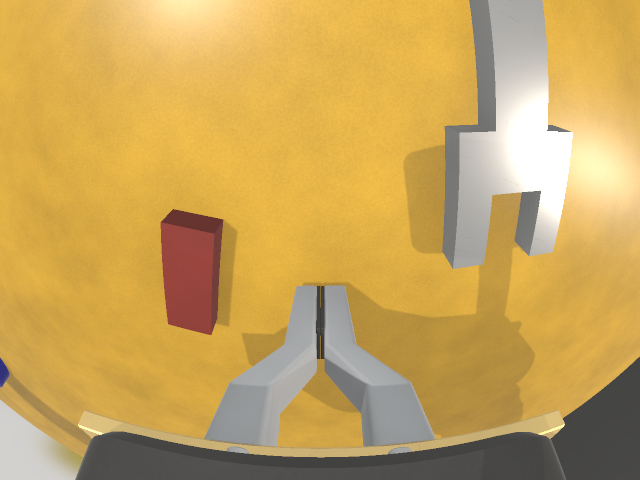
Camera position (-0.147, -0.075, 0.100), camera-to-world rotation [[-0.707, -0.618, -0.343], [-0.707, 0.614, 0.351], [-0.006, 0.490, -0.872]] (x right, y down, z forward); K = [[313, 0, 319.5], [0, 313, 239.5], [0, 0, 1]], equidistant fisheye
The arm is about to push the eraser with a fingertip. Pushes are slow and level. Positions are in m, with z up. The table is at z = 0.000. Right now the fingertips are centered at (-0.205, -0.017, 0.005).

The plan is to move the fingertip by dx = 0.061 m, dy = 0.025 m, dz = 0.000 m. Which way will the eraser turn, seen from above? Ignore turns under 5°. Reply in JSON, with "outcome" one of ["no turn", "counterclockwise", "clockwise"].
{"outcome": "counterclockwise"}
